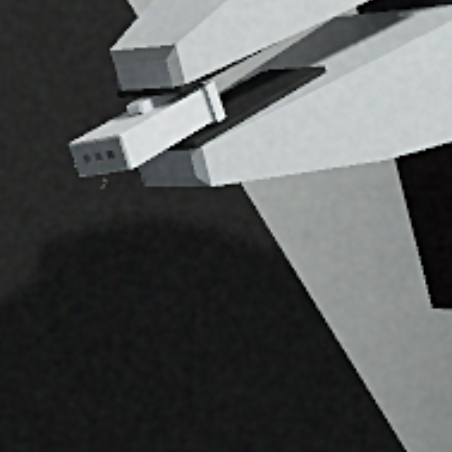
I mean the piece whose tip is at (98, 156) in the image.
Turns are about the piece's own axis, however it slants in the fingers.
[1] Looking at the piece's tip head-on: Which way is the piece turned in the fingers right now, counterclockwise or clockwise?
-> Counterclockwise
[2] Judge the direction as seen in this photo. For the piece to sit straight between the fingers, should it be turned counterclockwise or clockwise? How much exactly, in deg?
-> Clockwise, 6°
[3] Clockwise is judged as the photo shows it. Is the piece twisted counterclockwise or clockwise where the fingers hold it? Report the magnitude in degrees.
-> Counterclockwise, 6°
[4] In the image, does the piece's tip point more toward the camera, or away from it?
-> Toward
